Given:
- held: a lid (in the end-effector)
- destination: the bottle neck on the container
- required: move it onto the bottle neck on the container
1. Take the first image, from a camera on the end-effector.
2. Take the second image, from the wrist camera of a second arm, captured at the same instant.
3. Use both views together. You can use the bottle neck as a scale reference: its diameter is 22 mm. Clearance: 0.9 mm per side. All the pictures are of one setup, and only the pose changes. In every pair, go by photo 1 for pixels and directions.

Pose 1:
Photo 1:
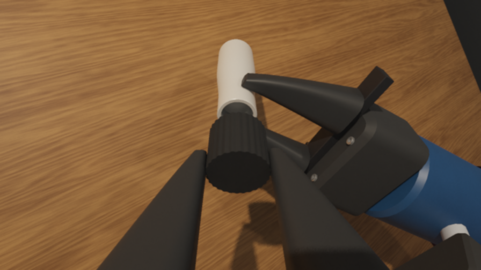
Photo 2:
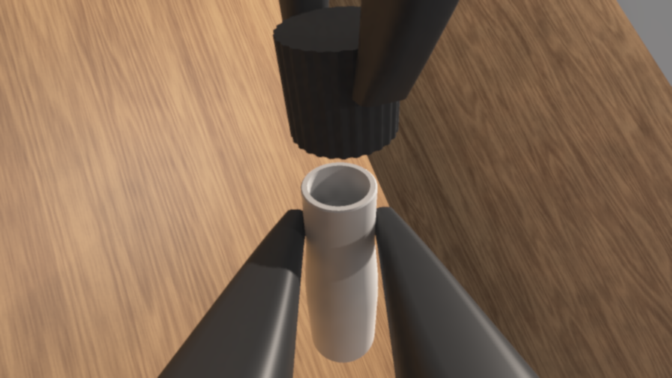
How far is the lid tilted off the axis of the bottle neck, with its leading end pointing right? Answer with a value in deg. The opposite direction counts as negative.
0

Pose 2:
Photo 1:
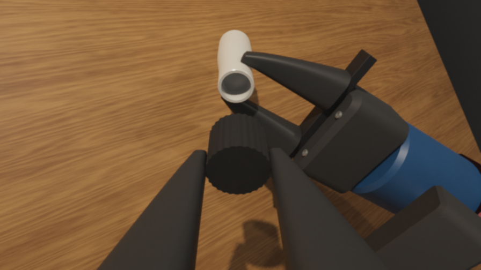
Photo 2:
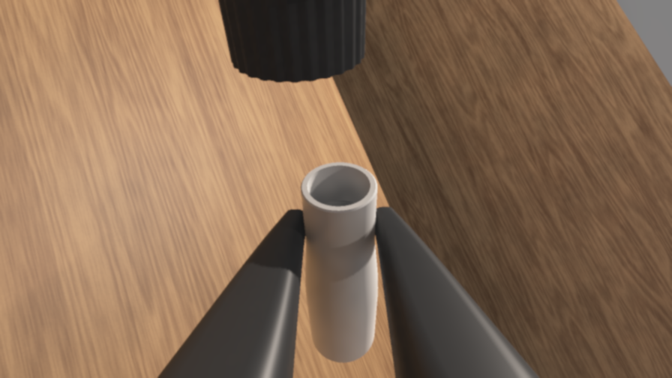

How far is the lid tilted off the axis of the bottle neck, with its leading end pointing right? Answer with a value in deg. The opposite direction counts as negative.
0

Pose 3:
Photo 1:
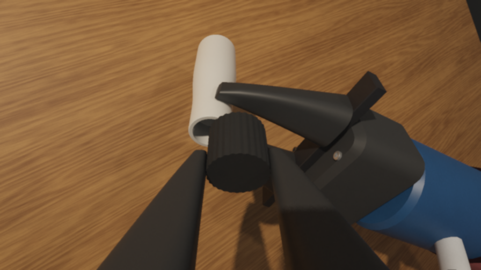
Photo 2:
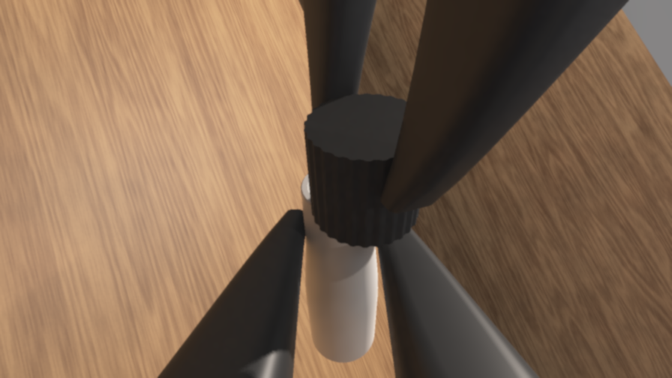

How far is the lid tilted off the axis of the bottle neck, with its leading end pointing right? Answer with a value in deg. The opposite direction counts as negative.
0

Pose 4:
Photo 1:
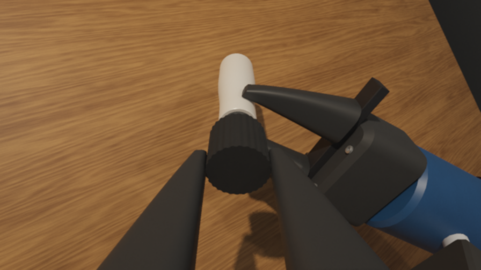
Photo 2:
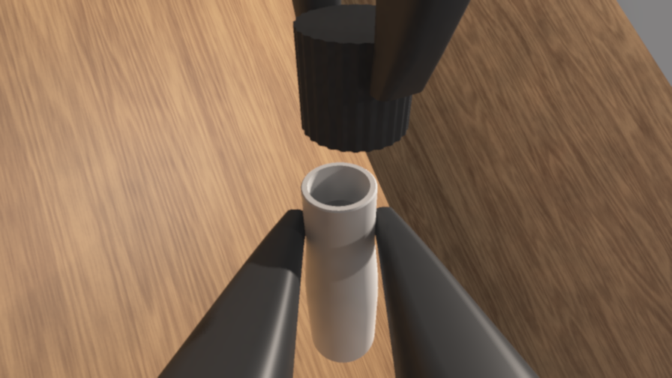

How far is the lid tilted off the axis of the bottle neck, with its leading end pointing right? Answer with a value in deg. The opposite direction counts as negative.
0

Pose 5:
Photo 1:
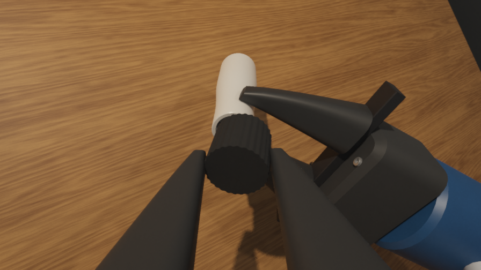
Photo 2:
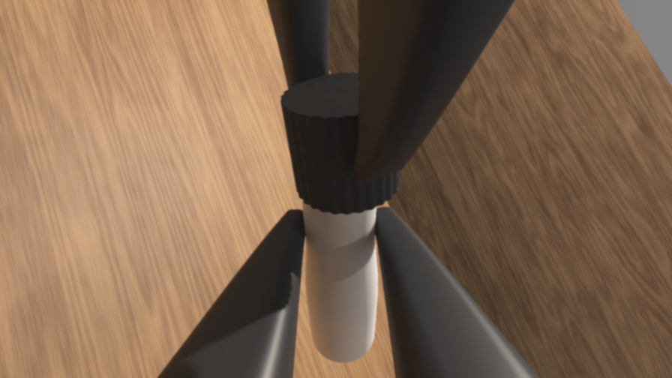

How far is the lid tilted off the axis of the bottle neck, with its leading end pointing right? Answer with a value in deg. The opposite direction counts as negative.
7

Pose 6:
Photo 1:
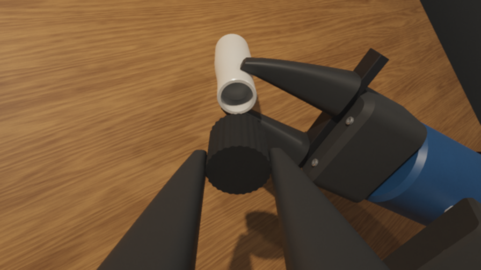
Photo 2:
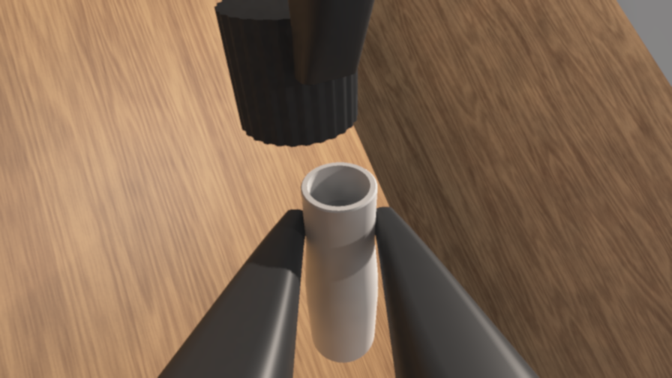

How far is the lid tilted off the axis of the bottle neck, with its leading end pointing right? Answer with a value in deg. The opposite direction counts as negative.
2
